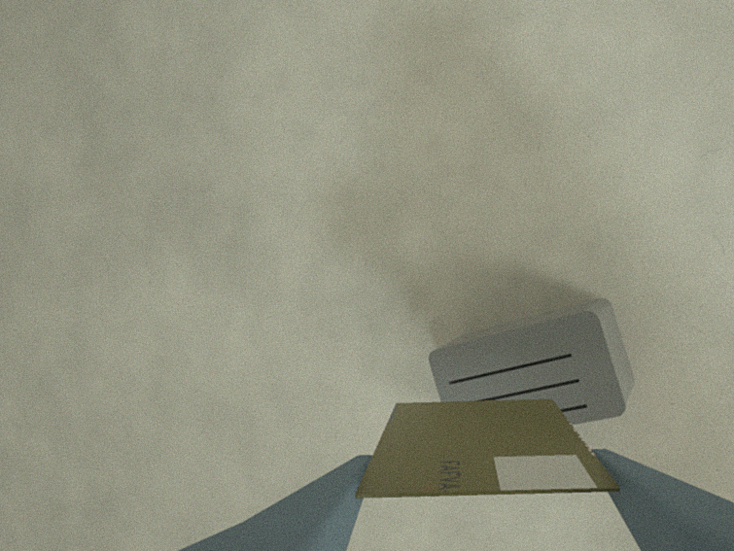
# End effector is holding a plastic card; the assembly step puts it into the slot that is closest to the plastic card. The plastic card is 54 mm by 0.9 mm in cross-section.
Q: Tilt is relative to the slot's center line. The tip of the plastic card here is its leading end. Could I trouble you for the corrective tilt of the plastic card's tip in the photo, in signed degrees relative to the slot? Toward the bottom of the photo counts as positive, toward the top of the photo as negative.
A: -5.9°
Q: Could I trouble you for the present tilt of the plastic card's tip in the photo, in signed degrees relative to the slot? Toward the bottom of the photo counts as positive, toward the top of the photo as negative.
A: +5.9°
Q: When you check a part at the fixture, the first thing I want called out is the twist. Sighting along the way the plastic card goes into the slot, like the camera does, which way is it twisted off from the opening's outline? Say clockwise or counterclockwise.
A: clockwise
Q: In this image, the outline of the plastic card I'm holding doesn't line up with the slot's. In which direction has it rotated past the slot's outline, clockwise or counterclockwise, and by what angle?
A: Clockwise, 15.4°.
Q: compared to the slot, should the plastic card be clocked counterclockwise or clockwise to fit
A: counterclockwise
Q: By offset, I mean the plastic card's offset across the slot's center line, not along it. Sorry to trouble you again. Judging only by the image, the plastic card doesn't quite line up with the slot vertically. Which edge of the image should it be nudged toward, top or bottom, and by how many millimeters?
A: Top, 1.2 mm
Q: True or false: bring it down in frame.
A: False
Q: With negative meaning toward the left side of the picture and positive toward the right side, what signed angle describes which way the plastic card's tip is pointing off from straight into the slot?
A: -21.7°
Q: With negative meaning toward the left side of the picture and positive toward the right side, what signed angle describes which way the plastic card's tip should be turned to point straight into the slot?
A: +21.7°
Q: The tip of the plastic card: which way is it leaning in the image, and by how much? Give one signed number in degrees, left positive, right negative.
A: 21.7°
